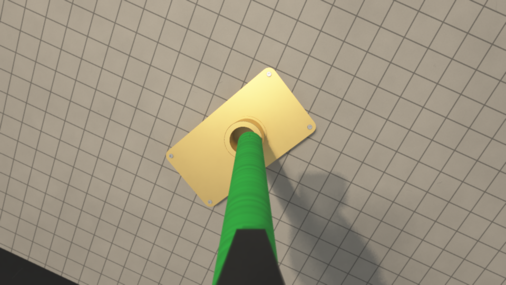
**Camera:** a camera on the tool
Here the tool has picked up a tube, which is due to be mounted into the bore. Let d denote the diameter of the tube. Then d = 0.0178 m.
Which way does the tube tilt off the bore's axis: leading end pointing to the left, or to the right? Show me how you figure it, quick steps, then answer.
Leading end at [249, 143]
50 mm back along its center line: [249, 172]
If it were straight, that would be at [239, 160]
The difference has a component of 9.2 px to the right
At about 1.87 px/mm, that's 9.2 / 1.87 = 4.9 mm
Its rear end leans asin(4.9 / 50) = 6° that way, so its leading end points to the left
Answer: left
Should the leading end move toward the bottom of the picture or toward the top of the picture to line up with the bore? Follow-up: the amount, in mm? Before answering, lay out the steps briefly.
Leading end at [249, 143], bore at [243, 140]
Gap along the axis ≈ 9.5 mm
Pushed straight in, it lands at [251, 141]
Its miss has a component of 0.3 px toward the bottom of the picture
Scale that way ≈ 1.27 px/mm
Offset = 0.3 / 1.27 = 0.2 mm
Answer: up, 0.2 mm
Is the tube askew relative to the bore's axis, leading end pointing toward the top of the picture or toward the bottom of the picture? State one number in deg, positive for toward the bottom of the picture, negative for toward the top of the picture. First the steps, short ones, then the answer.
Leading end at [249, 143]
50 mm back along its center line: [249, 172]
If it were straight, that would be at [239, 160]
The difference has a component of 11.9 px toward the bottom of the picture
At about 1.82 px/mm, that's 11.9 / 1.82 = 6.5 mm
Its rear end leans asin(6.5 / 50) = 7° that way, so its leading end points toward the top of the picture
Answer: -7
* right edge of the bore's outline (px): [257, 140]
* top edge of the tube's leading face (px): [249, 131]
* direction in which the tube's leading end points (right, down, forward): [0.00, -0.31, 0.95]
